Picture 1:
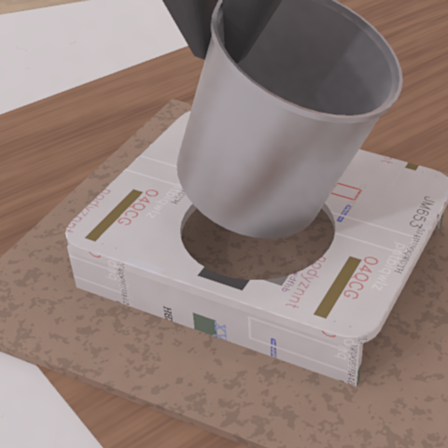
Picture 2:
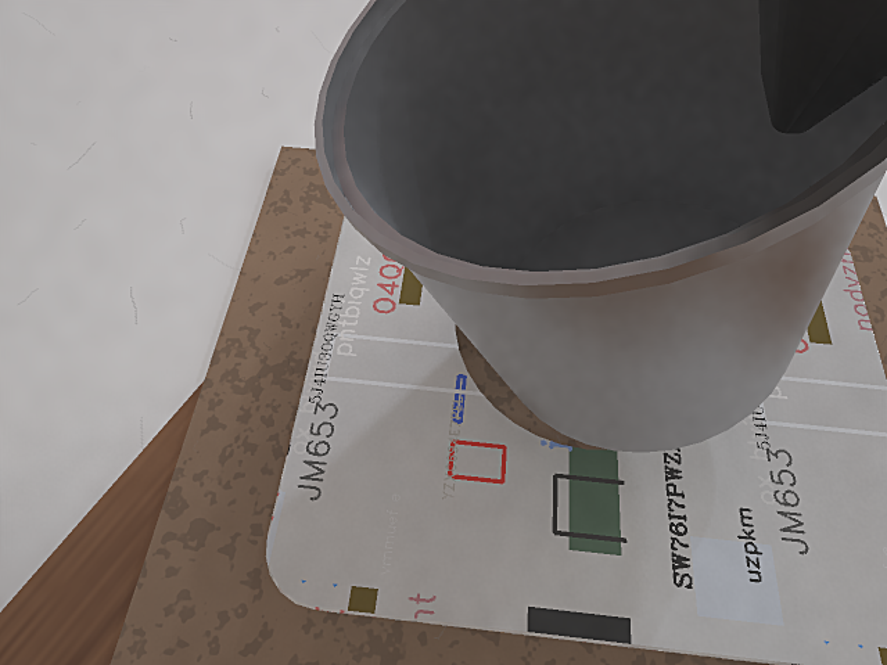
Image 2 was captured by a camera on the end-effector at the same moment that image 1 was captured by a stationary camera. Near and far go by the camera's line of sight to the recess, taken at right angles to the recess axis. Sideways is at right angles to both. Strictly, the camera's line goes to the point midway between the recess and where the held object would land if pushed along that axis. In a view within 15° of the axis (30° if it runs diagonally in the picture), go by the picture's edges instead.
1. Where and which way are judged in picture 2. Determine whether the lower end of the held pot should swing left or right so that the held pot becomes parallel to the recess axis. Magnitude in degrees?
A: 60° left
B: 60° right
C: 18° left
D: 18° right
C

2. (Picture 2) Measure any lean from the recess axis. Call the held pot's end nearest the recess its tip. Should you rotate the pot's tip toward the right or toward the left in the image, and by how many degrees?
Toward the left, 18°

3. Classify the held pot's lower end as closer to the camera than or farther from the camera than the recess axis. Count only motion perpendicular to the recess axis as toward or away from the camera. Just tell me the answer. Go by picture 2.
closer
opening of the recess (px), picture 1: x=258, y=226
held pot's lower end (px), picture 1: x=250, y=179
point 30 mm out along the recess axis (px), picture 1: x=255, y=155
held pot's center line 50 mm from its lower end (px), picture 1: x=300, y=68
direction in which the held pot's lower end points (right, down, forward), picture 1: [-0.36, 0.61, 0.70]
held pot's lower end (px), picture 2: x=632, y=313
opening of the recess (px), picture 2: x=584, y=323
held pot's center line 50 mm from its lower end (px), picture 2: x=595, y=91
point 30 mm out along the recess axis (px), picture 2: x=626, y=232
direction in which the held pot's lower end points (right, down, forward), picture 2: [0.35, 0.45, 0.82]
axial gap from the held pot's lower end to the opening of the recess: 15 mm
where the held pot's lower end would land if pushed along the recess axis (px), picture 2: x=611, y=349
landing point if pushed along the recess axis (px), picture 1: x=251, y=213
